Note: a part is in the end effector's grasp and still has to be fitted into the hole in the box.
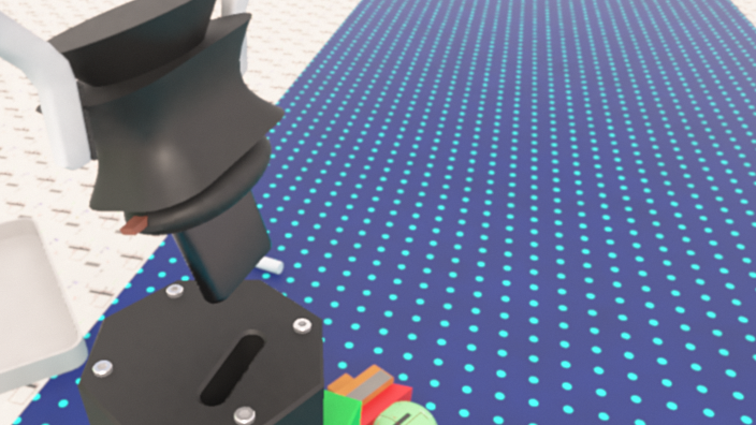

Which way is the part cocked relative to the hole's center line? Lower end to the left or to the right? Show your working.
Lower end at (240, 272)
50 mm back along its center line: (170, 111)
If it were straight, that would be at (226, 106)
The difference has a component of 56.8 px to the left
At about 4.11 px/mm, that's 56.8 / 4.11 = 13.8 mm
Its top leans asin(13.8 / 50) = 16° that way, so its lower end points to the right
So: right

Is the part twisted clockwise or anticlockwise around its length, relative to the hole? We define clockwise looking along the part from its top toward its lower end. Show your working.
Across its lower end, its midline runs from (212, 303) to (265, 244)
Matched to the hole, that would run from (217, 303) to (261, 244)
So it's rolled about 7° clockwise
So: clockwise

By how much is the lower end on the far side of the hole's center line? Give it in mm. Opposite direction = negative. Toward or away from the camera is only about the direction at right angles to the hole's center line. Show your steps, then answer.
Lower end at (240, 272), hole at (233, 365)
Gap along the axis ≈ 20.4 mm
Pushed straight in, it lands at (245, 325)
Its miss has a component of 38.9 px further from the camera
Scale that way ≈ 2.26 px/mm
Offset = 38.9 / 2.26 = 17.2 mm
So: 17.2

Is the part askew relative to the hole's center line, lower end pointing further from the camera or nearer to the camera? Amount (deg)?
6° nearer

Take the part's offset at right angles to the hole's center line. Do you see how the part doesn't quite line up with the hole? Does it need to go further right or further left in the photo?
It needs to go further left.

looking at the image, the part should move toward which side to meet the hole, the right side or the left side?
the left side

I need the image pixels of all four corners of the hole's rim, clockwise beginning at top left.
(245, 329), (267, 336), (219, 406), (194, 398)

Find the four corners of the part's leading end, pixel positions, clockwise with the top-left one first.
(256, 243), (275, 244), (222, 304), (203, 302)

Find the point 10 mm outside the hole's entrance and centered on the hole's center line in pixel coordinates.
(230, 340)

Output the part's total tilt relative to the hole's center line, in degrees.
17
